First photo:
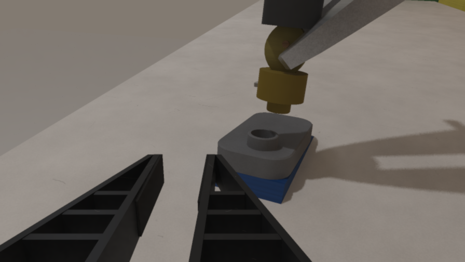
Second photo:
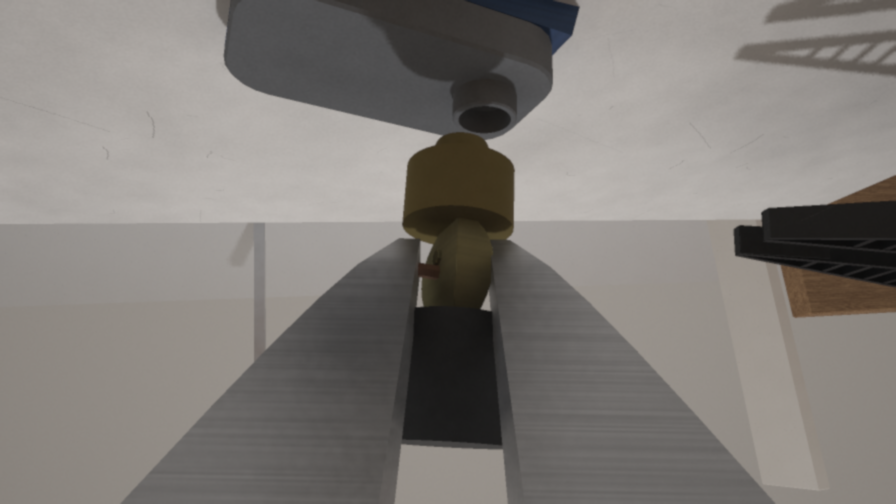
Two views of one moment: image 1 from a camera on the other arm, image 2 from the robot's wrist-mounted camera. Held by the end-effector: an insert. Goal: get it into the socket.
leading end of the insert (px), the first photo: [278, 110]
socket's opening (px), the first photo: [263, 133]
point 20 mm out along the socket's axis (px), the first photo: [267, 96]
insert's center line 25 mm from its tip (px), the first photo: [284, 62]
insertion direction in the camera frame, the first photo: [-0.07, 0.94, 0.34]
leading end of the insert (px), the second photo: [462, 145]
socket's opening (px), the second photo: [484, 120]
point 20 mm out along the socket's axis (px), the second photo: [484, 193]
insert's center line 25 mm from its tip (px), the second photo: [456, 245]
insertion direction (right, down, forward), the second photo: [0.02, -0.95, 0.31]
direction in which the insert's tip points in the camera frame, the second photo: [0.05, -0.94, 0.34]
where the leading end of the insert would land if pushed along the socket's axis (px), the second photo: [462, 104]
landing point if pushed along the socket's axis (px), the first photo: [275, 130]
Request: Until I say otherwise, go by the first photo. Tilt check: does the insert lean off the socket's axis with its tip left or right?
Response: left
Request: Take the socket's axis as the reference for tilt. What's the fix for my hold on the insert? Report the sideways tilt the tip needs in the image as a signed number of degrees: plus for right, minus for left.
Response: 2°
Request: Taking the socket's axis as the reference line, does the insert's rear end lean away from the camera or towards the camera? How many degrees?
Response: 2° away
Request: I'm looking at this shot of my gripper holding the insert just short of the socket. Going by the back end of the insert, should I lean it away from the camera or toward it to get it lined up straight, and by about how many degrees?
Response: Toward the camera, 2°
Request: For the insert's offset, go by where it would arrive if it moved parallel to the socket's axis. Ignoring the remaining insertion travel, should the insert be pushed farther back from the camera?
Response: No.
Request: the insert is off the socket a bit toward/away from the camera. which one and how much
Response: away, 6.7 mm
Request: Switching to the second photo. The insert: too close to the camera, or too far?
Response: Too close
